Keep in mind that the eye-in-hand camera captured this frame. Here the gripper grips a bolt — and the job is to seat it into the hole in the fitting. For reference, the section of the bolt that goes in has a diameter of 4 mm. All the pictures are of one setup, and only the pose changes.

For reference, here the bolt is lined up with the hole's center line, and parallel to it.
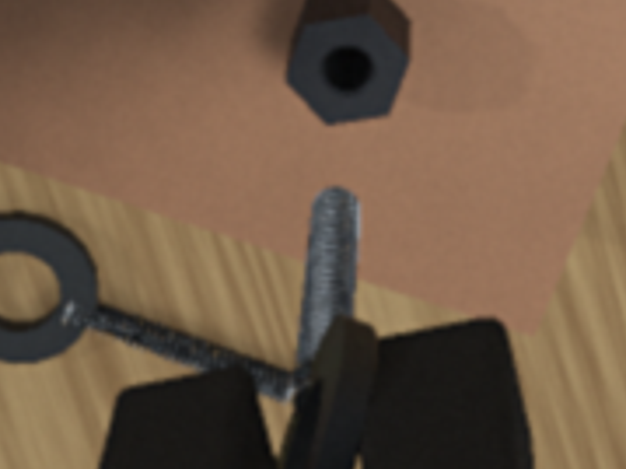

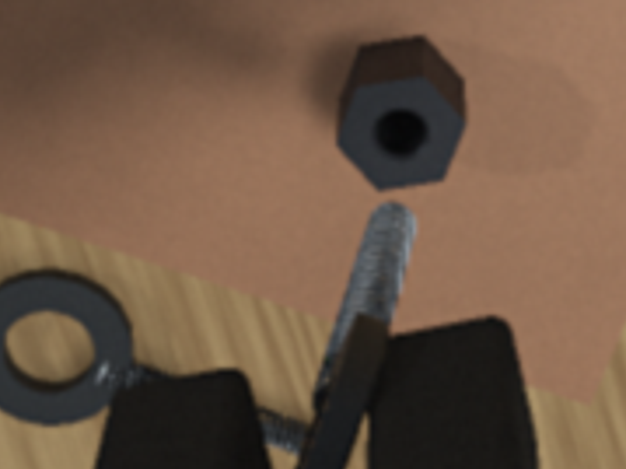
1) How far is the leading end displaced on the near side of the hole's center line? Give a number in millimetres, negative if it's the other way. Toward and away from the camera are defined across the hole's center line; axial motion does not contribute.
+1.1
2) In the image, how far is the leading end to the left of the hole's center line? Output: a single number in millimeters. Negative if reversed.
+0.5

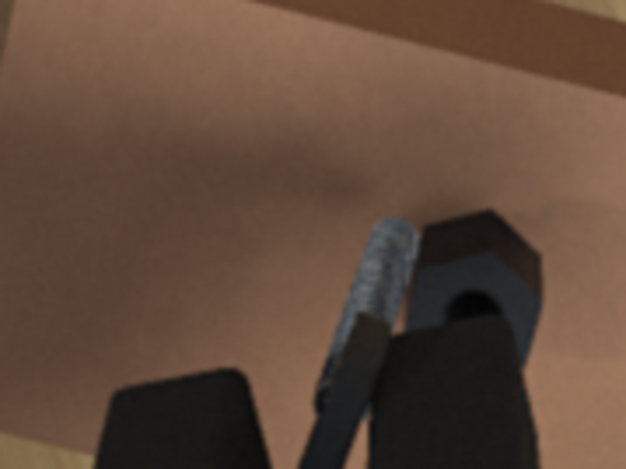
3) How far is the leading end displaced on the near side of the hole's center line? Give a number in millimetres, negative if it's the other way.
+6.6
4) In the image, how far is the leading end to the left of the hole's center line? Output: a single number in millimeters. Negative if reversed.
+6.8

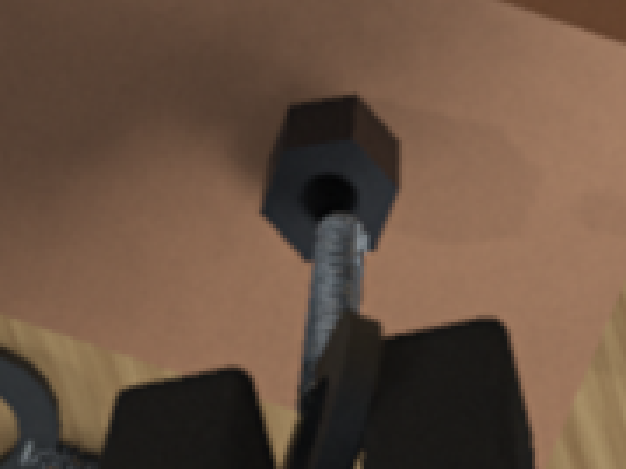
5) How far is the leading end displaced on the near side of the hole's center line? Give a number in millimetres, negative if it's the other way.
+0.4
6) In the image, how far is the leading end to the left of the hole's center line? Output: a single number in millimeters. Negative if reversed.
-1.2

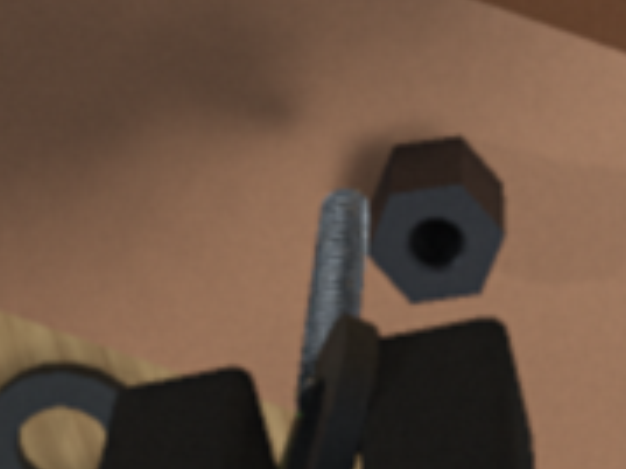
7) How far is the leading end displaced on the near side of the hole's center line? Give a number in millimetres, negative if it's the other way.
+6.1
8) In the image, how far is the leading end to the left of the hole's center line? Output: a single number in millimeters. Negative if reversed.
+7.6

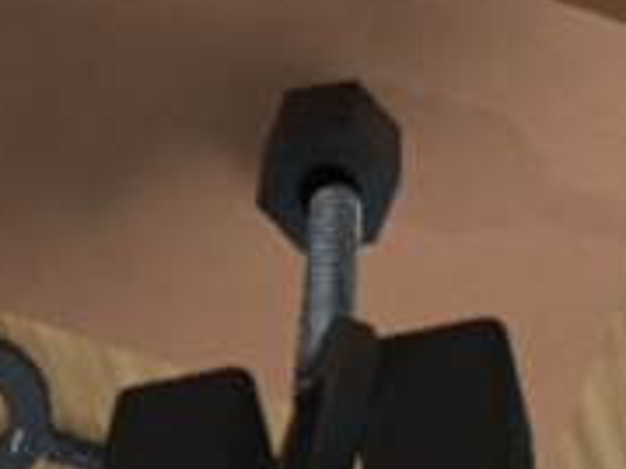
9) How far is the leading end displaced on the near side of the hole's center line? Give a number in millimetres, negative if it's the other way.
-1.1
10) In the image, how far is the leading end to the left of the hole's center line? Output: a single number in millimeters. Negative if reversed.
-0.8
